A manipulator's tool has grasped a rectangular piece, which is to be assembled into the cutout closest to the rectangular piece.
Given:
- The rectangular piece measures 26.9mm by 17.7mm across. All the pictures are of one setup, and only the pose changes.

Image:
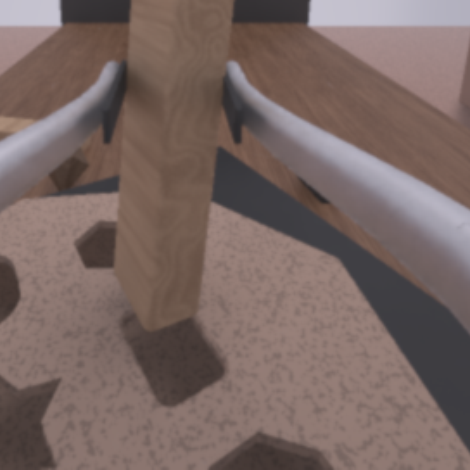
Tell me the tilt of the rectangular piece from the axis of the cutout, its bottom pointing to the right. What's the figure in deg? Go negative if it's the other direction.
-5
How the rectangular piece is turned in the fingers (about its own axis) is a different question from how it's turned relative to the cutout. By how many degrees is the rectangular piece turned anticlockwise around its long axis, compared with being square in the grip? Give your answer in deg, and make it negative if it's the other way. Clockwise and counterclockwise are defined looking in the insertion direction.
29
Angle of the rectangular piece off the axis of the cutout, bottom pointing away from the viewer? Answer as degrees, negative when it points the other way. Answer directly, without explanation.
-3
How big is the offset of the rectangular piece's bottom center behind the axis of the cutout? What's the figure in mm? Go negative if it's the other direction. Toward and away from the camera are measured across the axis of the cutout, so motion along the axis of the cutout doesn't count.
8.7
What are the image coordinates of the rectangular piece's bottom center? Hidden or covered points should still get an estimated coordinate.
[154, 289]
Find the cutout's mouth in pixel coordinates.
[171, 342]

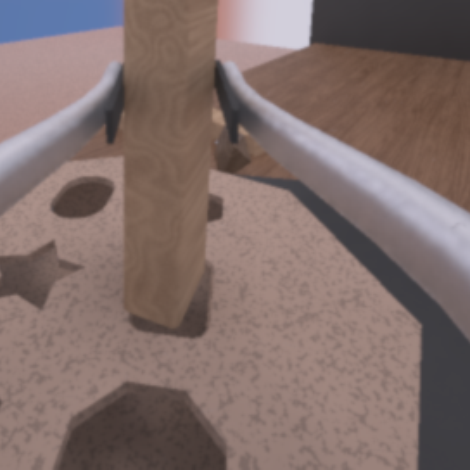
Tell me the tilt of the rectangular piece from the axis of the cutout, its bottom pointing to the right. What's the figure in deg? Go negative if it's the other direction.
-1
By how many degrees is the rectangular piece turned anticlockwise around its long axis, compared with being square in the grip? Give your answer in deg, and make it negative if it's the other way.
-22
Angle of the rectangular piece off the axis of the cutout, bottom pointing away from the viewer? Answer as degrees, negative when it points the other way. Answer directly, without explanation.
2
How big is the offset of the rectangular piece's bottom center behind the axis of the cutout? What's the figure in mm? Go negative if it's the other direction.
1.0
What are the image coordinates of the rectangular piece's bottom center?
[166, 286]
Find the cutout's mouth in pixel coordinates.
[174, 290]

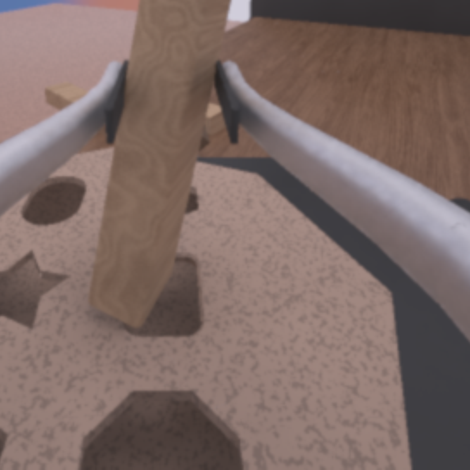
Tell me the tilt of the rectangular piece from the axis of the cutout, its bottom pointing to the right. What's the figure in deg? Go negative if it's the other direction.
-11
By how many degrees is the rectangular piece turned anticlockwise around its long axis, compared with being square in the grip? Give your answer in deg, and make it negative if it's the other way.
-21
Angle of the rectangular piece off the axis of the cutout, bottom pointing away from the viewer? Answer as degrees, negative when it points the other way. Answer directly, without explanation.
-2
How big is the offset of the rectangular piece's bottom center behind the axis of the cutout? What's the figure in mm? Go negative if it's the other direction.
-0.4
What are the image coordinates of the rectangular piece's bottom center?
[132, 284]
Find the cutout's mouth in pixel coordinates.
[164, 289]

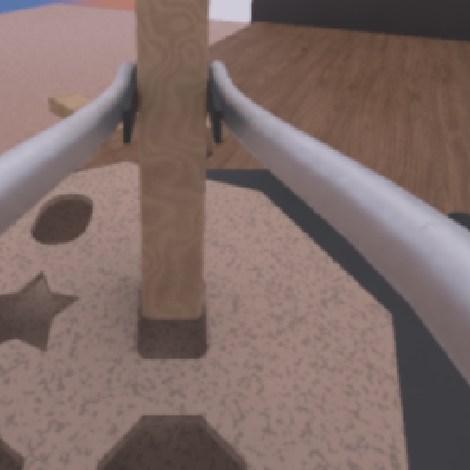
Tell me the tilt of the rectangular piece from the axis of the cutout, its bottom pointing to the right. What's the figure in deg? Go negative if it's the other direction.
0
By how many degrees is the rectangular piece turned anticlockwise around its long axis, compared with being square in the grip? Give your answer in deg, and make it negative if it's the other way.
0
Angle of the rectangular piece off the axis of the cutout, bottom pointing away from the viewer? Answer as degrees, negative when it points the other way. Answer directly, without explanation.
0
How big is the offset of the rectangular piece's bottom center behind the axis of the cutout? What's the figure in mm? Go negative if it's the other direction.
0.0
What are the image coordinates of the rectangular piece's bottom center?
[172, 281]
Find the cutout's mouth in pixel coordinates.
[172, 311]

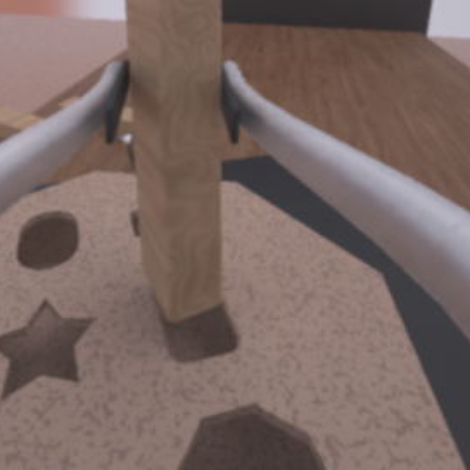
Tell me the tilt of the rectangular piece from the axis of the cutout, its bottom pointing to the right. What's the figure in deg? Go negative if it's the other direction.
2
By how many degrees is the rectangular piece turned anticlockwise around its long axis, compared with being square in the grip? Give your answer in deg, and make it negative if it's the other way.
23
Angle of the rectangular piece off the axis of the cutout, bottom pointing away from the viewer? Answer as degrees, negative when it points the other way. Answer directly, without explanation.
1
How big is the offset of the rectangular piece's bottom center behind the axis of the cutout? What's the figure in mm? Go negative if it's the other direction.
0.1
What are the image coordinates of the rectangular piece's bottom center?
[179, 280]
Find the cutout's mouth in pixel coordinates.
[194, 311]

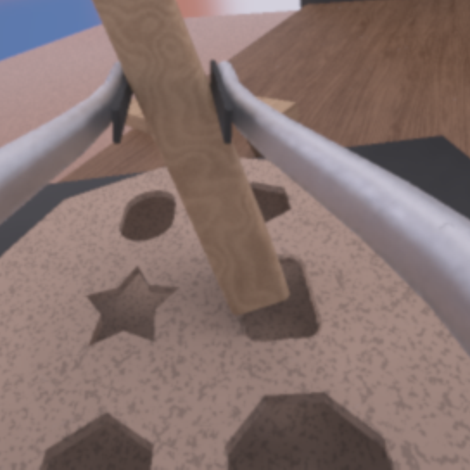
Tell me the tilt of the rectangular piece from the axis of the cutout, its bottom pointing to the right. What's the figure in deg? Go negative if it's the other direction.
12
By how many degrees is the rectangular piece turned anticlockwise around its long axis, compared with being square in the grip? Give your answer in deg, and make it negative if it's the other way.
0
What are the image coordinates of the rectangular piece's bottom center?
[252, 271]
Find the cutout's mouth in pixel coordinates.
[274, 292]
